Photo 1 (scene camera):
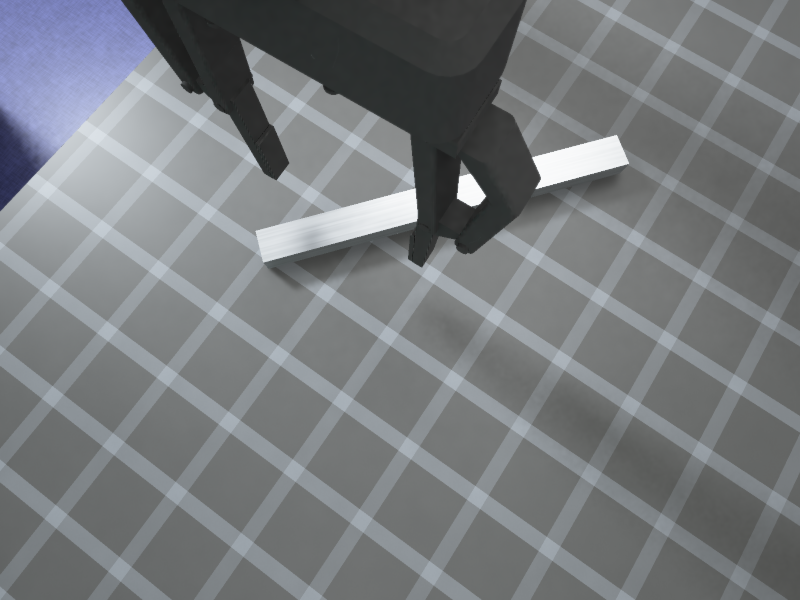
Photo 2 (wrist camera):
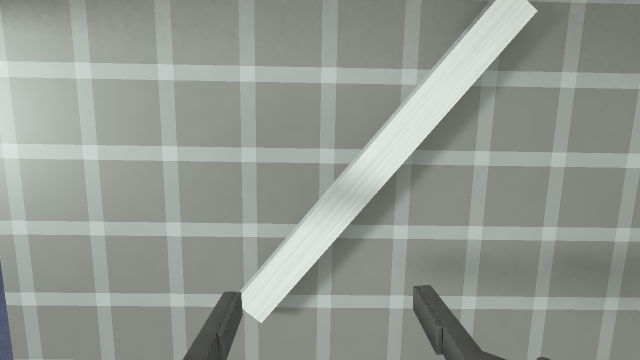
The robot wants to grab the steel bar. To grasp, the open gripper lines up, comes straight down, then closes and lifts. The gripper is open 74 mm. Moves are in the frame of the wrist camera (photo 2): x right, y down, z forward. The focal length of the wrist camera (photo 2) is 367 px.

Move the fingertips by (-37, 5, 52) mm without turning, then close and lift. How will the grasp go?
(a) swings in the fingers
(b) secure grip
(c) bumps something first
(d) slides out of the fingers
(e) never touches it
a
